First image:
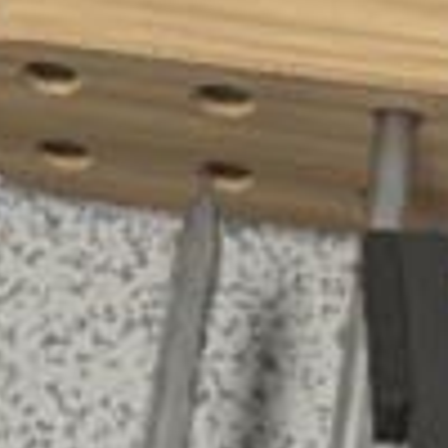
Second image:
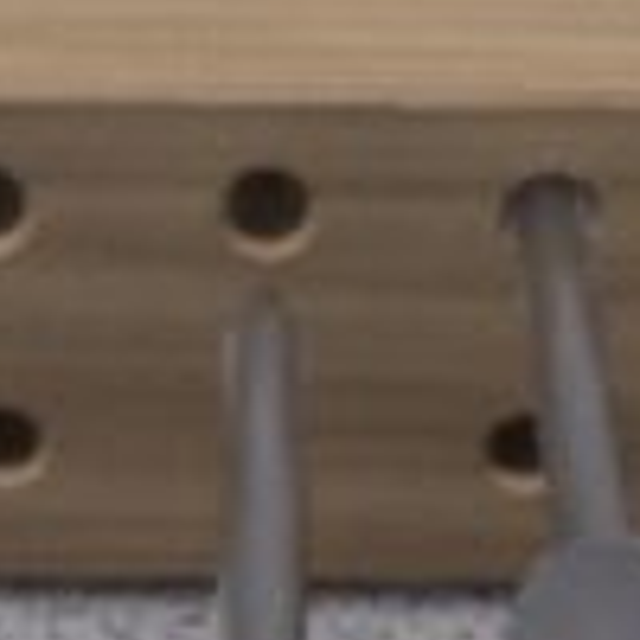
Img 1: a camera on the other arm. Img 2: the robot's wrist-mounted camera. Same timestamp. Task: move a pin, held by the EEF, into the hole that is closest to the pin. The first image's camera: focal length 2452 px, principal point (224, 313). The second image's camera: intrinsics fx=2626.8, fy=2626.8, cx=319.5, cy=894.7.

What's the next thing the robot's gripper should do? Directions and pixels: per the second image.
It's lined up and straight, so push it straight in.
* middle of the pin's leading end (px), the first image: (210, 177)
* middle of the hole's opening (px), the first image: (223, 100)
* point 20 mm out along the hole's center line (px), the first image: (199, 243)
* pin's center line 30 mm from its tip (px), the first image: (171, 400)
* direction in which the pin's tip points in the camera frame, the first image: [0.15, -0.92, 0.37]
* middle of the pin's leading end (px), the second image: (265, 286)
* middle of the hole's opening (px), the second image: (267, 212)
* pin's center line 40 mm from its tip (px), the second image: (263, 616)
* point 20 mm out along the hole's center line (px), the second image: (265, 352)
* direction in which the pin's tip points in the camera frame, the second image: [-0.01, -0.70, 0.72]
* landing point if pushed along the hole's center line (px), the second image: (266, 212)
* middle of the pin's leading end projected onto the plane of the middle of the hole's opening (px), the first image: (223, 99)
